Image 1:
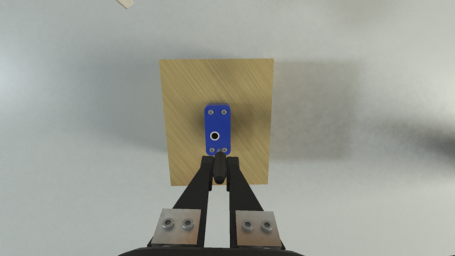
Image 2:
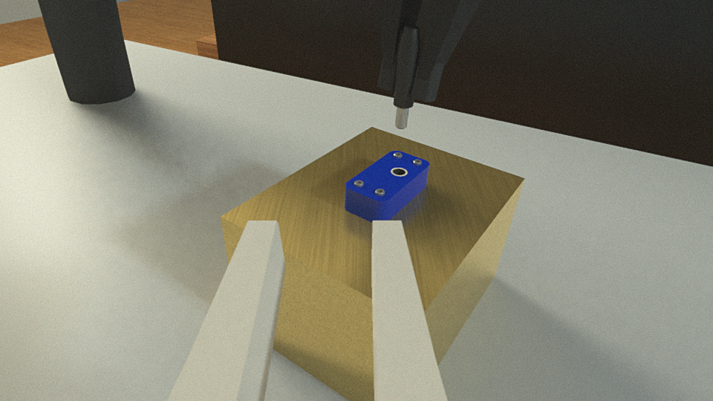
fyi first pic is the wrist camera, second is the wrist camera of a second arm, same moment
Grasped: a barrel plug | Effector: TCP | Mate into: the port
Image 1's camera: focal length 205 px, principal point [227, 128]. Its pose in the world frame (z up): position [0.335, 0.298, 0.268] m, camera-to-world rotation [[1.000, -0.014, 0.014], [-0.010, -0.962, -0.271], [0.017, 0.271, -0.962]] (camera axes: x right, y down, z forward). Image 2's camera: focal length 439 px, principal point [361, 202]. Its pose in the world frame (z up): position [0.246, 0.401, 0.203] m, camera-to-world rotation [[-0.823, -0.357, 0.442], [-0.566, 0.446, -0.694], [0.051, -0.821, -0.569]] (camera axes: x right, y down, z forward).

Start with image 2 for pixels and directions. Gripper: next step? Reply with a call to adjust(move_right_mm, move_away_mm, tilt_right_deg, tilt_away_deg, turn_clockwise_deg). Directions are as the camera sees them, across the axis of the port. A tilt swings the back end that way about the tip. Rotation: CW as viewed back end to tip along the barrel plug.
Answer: adjust(1.6, -8.2, 0, 0, 0)
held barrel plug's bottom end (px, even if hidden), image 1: [220, 151]
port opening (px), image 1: [214, 136]
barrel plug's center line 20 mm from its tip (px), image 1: [220, 162]
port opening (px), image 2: [399, 171]
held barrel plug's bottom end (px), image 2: [400, 127]
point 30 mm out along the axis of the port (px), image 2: [406, 111]
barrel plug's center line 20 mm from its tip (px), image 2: [405, 84]
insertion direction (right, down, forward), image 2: [-0.05, 0.82, 0.57]
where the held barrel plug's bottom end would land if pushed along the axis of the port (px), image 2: [396, 162]
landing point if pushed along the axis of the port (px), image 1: [220, 143]
